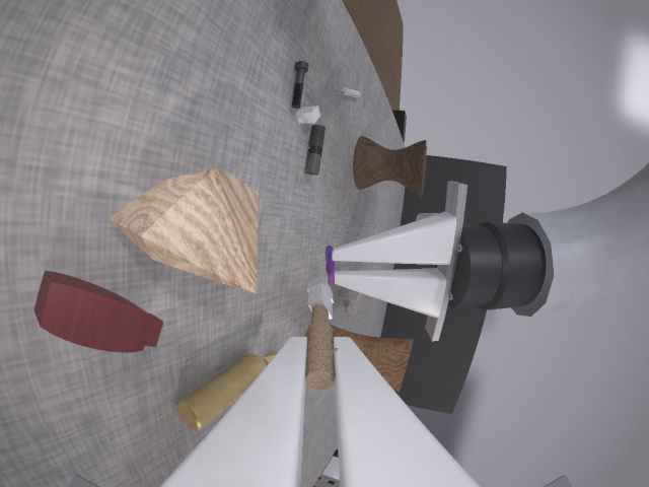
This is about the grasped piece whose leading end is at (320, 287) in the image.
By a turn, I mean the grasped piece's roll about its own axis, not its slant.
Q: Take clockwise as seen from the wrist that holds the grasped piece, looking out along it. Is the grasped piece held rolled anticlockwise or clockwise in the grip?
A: Anticlockwise
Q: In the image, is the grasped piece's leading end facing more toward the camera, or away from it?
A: Away
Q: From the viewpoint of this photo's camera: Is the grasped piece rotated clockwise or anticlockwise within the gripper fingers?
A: Anticlockwise
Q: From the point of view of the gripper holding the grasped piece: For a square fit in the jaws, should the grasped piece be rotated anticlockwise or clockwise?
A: Clockwise
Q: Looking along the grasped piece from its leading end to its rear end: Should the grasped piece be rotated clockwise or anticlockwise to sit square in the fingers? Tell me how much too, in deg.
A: 27° anticlockwise
